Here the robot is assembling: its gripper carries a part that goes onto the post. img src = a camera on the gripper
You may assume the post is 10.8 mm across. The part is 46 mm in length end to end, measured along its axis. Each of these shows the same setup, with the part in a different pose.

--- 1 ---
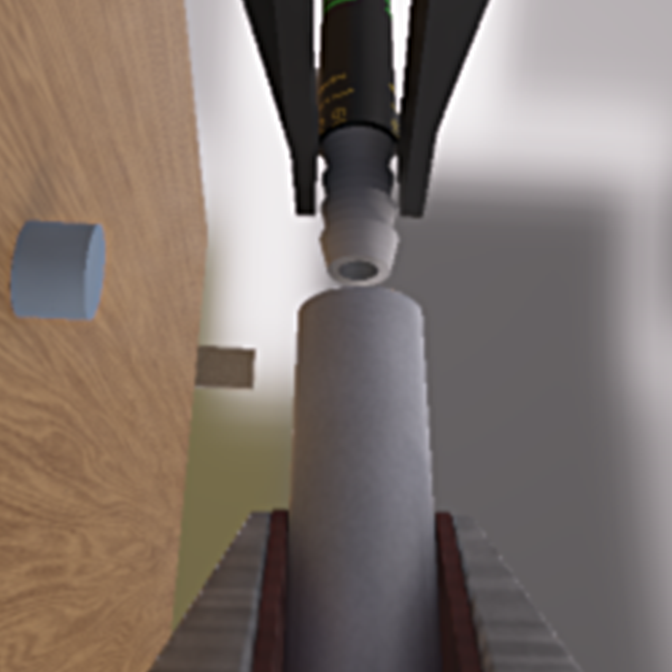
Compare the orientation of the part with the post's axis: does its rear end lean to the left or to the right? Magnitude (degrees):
0 degrees
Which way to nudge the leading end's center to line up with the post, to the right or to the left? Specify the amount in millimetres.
0 mm
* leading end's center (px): x=359, y=314
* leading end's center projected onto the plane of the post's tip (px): x=358, y=271

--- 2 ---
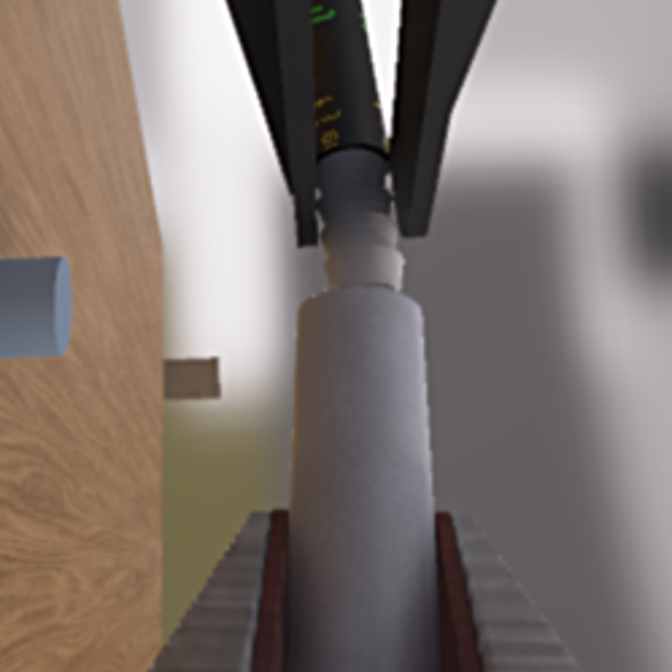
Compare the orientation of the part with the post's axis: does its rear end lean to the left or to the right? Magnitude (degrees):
left, 6 degrees
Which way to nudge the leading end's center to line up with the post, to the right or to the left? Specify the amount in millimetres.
right, 1 mm
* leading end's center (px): x=359, y=314
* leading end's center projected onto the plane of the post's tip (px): x=356, y=296

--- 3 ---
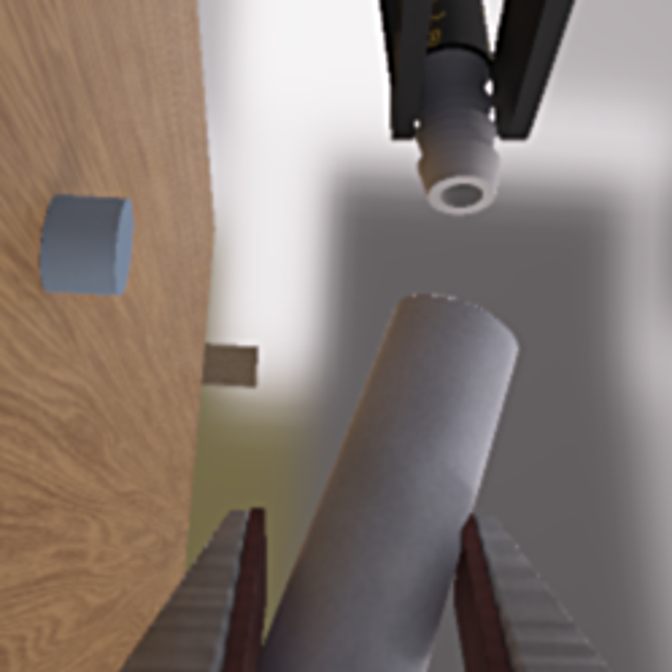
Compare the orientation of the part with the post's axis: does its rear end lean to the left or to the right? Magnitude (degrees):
left, 21 degrees
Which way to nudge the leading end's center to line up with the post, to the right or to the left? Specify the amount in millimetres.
right, 2 mm
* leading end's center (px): x=455, y=328
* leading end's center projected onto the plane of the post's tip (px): x=447, y=240

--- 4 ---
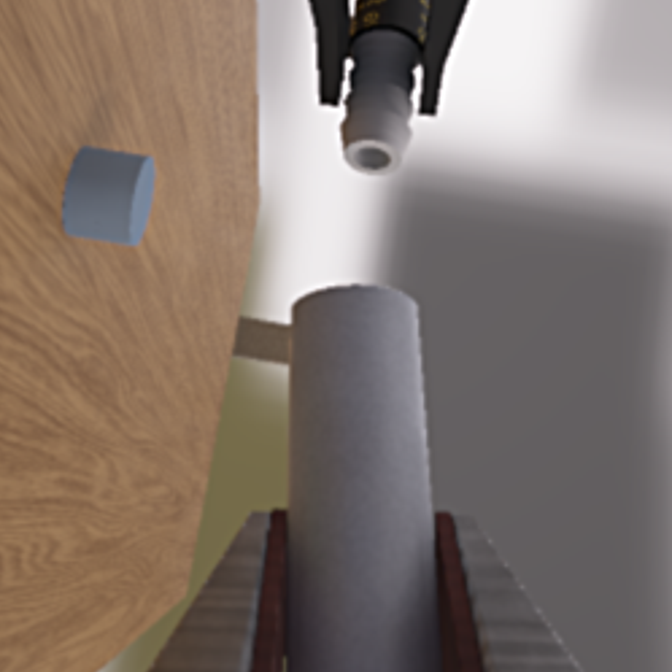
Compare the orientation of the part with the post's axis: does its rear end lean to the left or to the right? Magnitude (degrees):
right, 8 degrees
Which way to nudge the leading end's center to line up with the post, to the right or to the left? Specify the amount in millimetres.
0 mm
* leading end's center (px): x=353, y=308
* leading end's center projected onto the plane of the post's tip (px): x=372, y=158

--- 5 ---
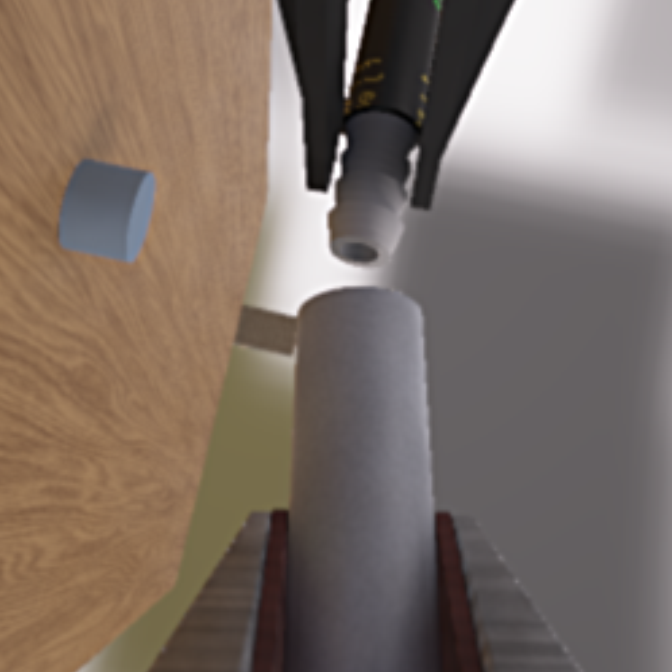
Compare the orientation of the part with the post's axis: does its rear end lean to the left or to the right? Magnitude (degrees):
right, 9 degrees
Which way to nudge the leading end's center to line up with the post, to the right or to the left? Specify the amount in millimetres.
left, 1 mm
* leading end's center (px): x=359, y=314
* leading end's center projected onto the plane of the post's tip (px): x=369, y=252

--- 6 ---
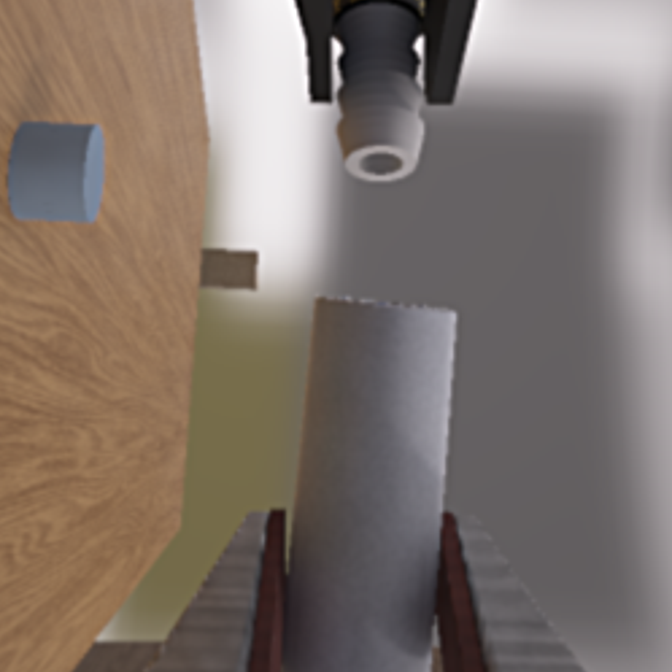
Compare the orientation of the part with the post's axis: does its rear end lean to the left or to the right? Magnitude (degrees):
left, 6 degrees
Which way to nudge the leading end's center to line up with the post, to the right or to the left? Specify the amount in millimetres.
0 mm
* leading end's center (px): x=384, y=303
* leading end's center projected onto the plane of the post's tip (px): x=381, y=179

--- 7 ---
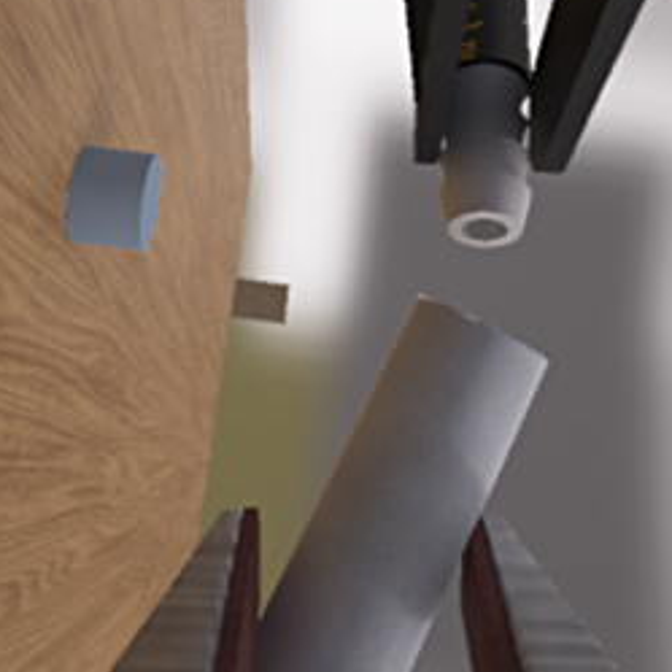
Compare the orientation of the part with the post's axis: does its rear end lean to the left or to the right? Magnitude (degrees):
left, 25 degrees
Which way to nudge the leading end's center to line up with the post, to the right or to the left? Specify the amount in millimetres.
0 mm
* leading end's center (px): x=481, y=327
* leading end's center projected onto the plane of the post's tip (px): x=480, y=246

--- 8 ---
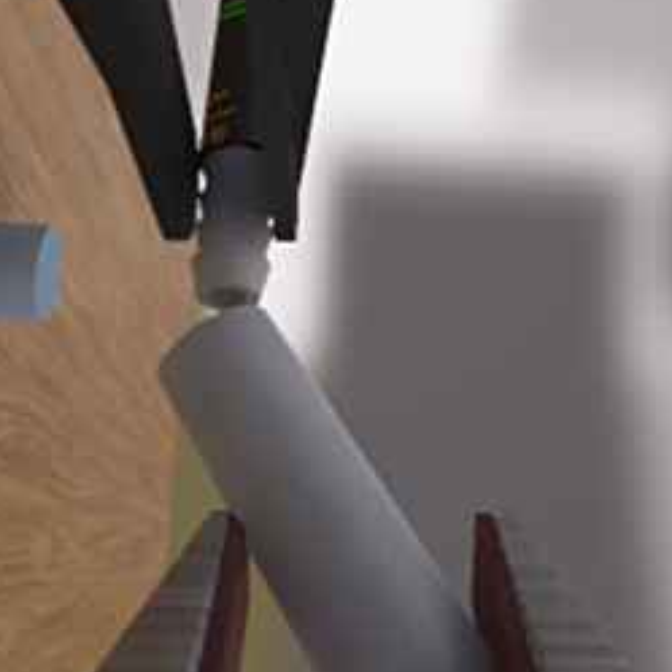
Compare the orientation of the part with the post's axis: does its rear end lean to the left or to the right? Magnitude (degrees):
right, 33 degrees
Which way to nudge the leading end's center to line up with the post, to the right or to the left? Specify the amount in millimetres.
right, 1 mm
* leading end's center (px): x=213, y=345
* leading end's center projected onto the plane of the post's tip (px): x=218, y=301
